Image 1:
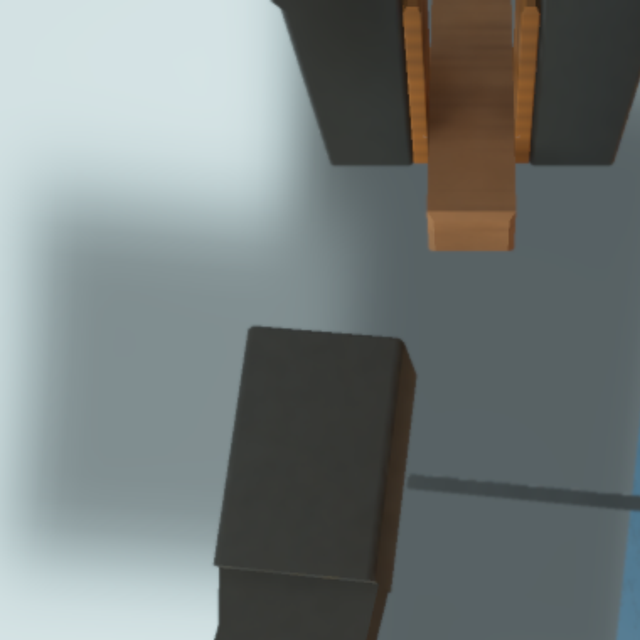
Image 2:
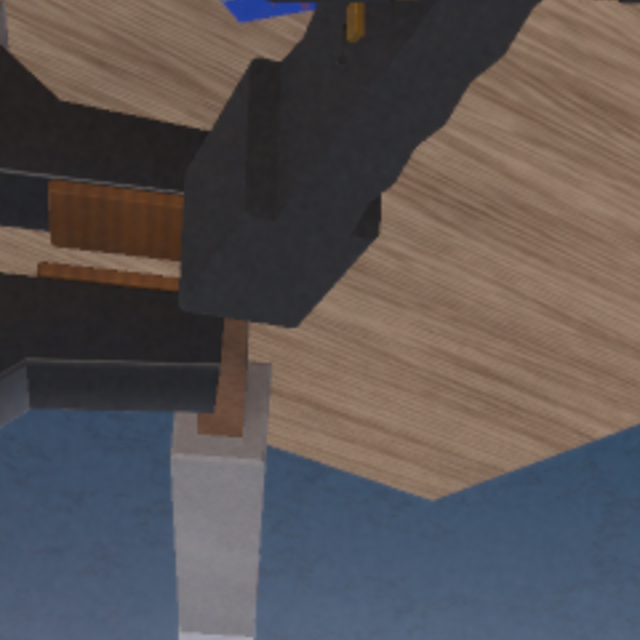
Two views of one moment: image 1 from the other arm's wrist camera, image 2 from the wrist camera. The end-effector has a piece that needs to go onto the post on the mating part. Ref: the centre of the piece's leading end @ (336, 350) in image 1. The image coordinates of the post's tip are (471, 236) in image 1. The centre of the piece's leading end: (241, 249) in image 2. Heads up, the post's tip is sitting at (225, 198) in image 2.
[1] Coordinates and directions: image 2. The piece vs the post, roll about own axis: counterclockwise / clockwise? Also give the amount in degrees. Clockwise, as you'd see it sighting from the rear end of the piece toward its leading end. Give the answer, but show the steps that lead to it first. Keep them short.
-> Across its leading end, its midline runs from (180, 238) to (301, 260)
Matched to the post, that would run from (181, 236) to (301, 262)
So it's rolled about 3° counterclockwise
Final answer: Counterclockwise, 3°
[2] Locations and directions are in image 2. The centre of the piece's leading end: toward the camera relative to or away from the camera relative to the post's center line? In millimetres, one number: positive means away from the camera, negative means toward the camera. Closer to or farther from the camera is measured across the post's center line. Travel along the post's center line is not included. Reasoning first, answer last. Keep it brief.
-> Image 2: leading end at (241, 249), post at (225, 198)
Image 1: leading end at (336, 350), post at (471, 236)
Let g be the gap along the axis, d the offset away from image 2's camera, and s the offset to the right in image 2
s ≈ 1.9 mm
In image 2 it looks -5.1 mm out along the axis: 0.54 g + 0.84 d - 0.01 s = -5.1
In image 1 it looks 11.7 mm out along the axis: 0.78 g - 0.03 d + 0.63 s = 11.7
Solving: g = 12.9 mm, d = -14.4 mm
Final answer: -14.4
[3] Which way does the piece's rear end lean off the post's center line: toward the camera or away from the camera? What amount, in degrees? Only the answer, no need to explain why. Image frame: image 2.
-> Toward, 7°
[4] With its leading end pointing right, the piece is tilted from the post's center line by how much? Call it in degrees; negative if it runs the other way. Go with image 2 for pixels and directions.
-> -15
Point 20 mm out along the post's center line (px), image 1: (471, 395)
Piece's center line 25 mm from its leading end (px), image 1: (305, 586)
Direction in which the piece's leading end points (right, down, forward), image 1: [0.11, -0.98, 0.16]
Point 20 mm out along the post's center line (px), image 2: (226, 92)
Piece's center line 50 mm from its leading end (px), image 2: (419, 4)
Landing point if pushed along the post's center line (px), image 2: (240, 310)
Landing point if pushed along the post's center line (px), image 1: (342, 252)
